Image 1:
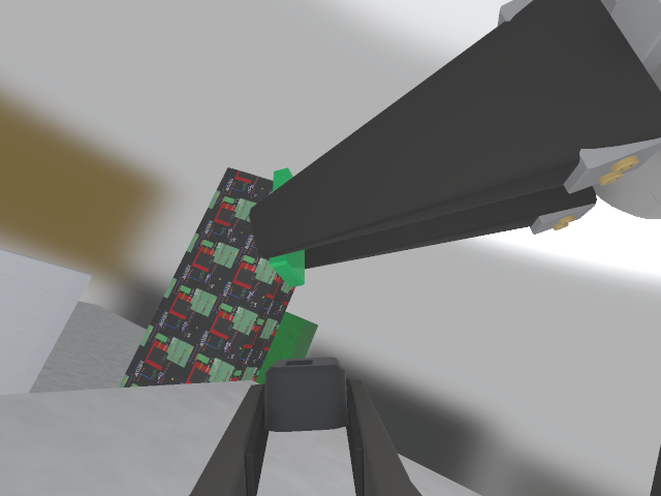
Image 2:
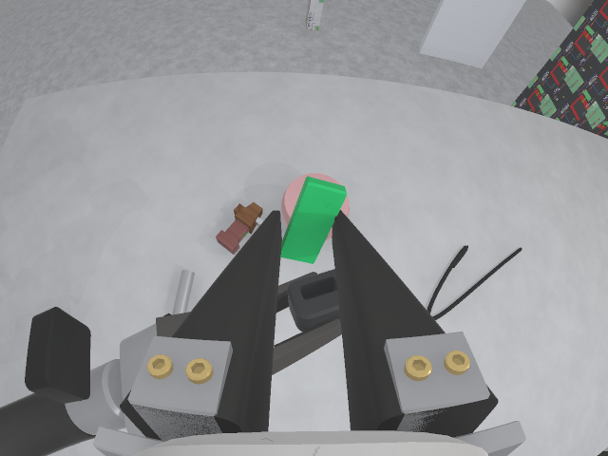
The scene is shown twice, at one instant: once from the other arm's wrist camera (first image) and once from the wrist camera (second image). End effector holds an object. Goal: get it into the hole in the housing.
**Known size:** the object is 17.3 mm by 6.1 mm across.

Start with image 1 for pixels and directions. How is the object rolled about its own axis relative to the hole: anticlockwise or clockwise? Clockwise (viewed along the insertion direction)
Clockwise
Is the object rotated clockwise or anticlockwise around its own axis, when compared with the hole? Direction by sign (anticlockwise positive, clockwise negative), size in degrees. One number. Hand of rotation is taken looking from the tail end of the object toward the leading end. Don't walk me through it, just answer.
-18
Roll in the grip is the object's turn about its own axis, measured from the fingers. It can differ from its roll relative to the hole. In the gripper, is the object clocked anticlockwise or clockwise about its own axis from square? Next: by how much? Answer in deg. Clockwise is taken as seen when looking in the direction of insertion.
3° anticlockwise
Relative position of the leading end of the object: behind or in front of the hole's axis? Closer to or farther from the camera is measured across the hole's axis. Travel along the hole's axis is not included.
In front
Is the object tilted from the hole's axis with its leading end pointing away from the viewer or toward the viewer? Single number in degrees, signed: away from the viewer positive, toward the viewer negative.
-20
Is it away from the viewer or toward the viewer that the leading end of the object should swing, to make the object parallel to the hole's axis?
Away
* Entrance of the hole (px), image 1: (298, 362)
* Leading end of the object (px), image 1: (288, 276)
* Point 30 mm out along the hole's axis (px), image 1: (296, 278)
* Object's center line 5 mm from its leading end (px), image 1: (288, 263)
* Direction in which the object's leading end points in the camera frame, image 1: [0.05, 0.84, -0.54]
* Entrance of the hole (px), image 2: (319, 287)
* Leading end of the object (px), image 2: (296, 257)
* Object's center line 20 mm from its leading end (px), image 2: (309, 225)
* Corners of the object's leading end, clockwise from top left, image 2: (279, 250), (311, 257), (312, 264), (279, 257)
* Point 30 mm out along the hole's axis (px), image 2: (320, 252)
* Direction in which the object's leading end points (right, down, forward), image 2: [-0.31, 0.75, 0.58]
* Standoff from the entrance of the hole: 28.9 mm
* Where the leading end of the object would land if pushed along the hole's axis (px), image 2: (297, 290)
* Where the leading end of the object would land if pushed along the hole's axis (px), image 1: (289, 365)
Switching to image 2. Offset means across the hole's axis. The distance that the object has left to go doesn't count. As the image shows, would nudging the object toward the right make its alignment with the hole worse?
No
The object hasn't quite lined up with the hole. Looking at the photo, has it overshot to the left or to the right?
It has overshot to the left.
